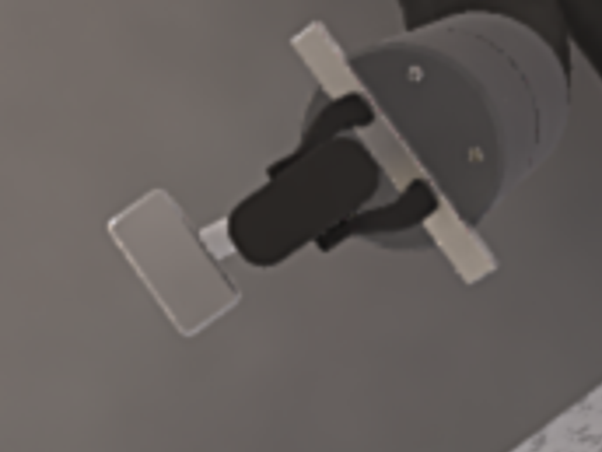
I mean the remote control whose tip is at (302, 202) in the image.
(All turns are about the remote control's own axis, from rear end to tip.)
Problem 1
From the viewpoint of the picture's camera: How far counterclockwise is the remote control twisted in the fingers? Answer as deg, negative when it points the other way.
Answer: 0
